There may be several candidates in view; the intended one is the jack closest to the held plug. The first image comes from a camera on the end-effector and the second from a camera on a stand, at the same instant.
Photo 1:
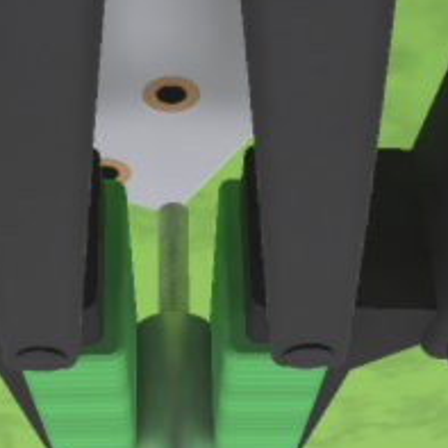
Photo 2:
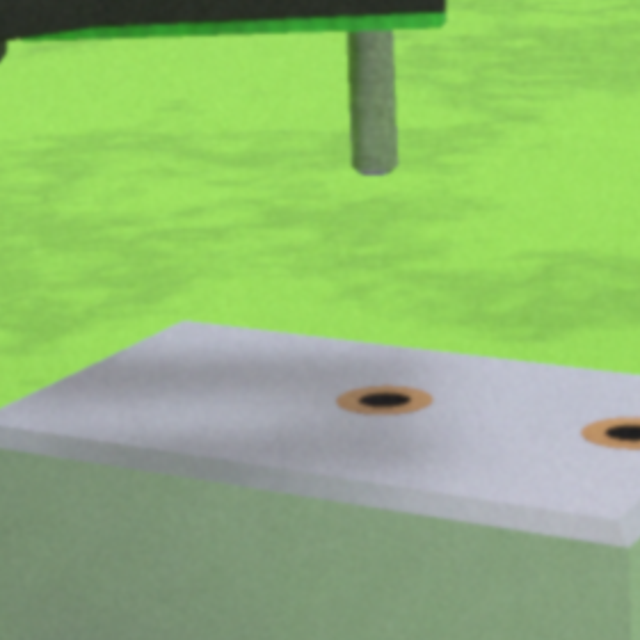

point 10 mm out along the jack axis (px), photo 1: (172, 149)
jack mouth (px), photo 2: (384, 400)
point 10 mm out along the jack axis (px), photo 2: (380, 285)
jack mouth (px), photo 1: (171, 94)
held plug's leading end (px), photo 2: (375, 172)
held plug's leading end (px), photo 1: (173, 207)
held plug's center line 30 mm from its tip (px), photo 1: (174, 418)
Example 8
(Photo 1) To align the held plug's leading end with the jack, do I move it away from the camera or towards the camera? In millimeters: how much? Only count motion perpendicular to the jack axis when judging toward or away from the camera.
away, 0.1 mm
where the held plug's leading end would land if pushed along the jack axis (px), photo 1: (171, 94)
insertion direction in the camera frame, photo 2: [0.05, 0.99, 0.10]
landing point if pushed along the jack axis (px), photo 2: (383, 400)
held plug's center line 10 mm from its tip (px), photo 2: (370, 56)
